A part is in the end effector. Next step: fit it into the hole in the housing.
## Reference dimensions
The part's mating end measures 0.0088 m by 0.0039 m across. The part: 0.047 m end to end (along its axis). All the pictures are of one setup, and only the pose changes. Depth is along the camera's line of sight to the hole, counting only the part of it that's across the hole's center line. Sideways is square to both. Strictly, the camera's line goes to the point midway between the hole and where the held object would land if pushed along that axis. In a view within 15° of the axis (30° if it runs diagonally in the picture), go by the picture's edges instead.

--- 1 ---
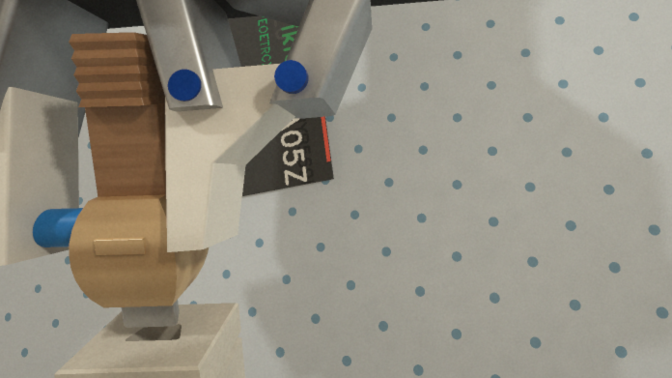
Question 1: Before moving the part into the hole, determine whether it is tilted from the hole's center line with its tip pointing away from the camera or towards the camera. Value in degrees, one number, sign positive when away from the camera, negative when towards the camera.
0
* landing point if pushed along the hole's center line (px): (157, 332)
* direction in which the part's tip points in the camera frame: [0.03, 0.99, 0.15]

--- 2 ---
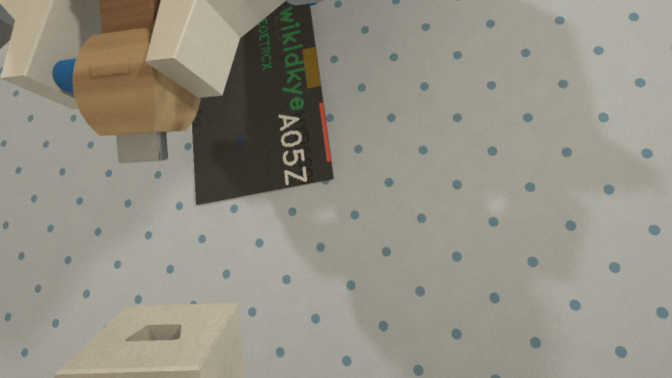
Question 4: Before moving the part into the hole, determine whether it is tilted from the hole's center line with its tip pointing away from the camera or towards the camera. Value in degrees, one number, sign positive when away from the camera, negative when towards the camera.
-8
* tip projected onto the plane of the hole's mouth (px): (164, 303)
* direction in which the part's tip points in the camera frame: [0.07, 1.00, 0.02]

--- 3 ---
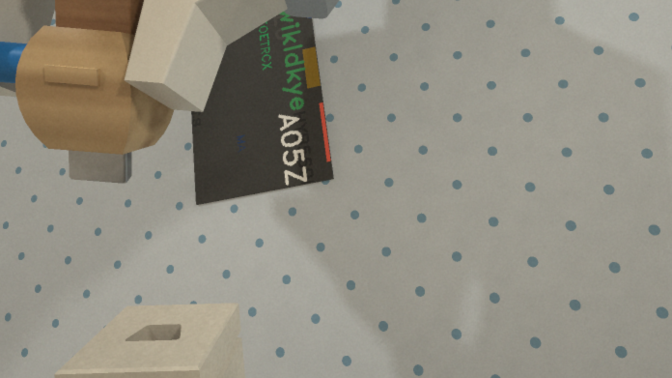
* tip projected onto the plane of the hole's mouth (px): (127, 335)
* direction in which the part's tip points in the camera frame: [-0.08, 0.99, 0.14]

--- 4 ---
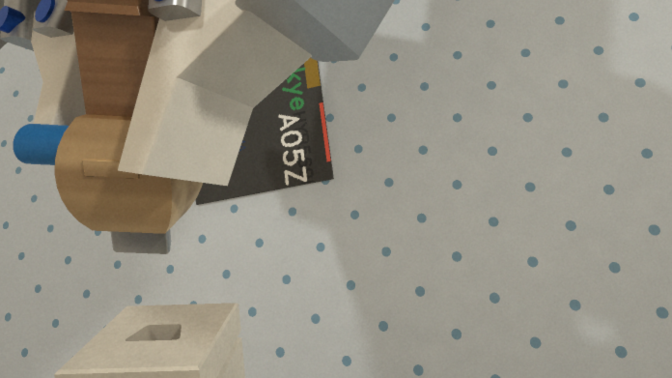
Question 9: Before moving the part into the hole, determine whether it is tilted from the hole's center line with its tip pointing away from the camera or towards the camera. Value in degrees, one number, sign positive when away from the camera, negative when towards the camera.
9
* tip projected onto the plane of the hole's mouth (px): (158, 332)
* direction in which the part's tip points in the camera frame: [-0.07, 0.96, 0.27]

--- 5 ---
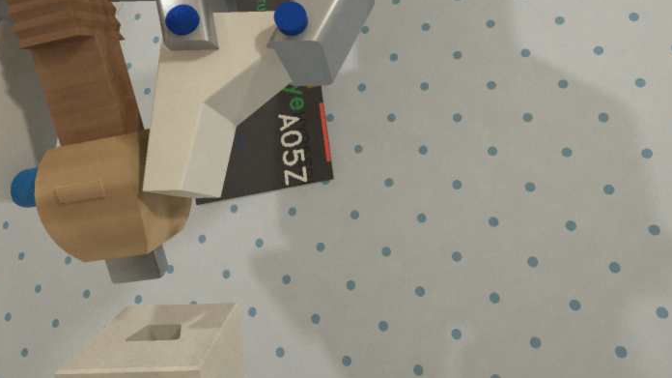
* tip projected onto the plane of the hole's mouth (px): (153, 342)
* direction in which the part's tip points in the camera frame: [0.19, 0.97, 0.15]

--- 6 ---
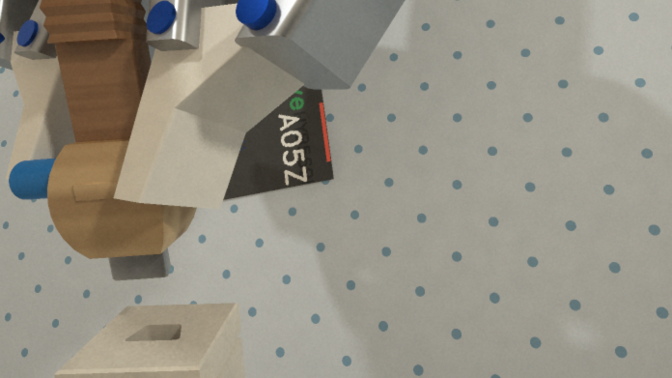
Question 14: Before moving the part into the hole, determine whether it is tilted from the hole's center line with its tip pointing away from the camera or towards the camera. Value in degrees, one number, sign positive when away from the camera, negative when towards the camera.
0
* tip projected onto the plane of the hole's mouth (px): (155, 337)
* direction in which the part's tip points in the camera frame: [0.07, 0.98, 0.18]

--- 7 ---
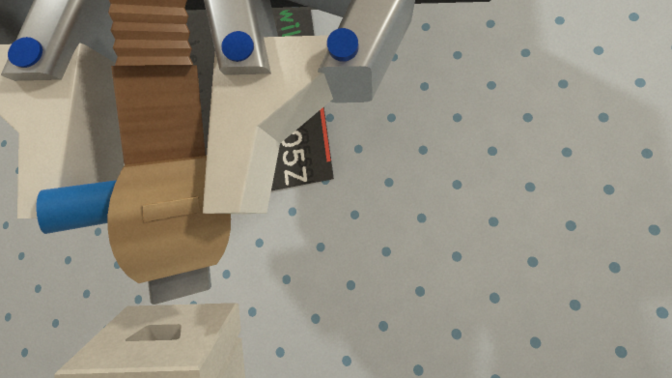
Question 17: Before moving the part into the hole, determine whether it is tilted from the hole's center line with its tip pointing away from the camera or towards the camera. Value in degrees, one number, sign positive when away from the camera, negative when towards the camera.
0
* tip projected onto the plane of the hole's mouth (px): (186, 335)
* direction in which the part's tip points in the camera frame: [0.03, 0.99, 0.15]
